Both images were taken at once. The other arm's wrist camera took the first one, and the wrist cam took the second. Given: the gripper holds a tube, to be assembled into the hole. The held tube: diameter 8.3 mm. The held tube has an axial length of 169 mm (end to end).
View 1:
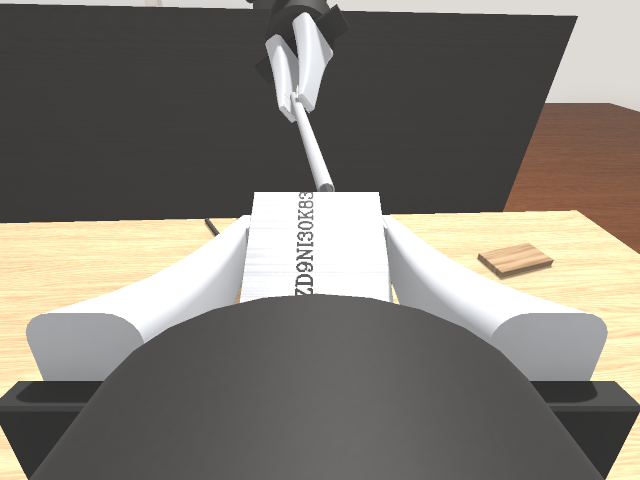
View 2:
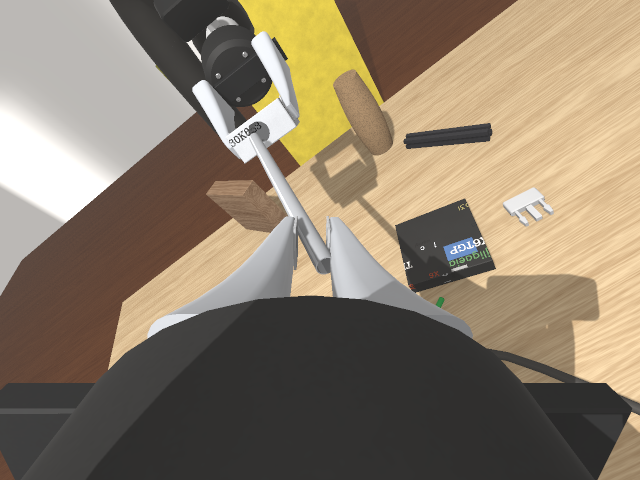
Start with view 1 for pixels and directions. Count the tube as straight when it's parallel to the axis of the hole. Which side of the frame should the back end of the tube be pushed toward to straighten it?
Right
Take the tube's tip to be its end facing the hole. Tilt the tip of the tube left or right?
Left
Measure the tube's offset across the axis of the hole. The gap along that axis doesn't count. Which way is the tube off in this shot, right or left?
It's off to the right.
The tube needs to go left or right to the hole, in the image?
Left
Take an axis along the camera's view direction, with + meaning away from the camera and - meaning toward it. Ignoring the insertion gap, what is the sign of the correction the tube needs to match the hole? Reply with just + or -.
-
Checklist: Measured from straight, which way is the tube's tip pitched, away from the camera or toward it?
The tip is pitched 19° toward the camera.
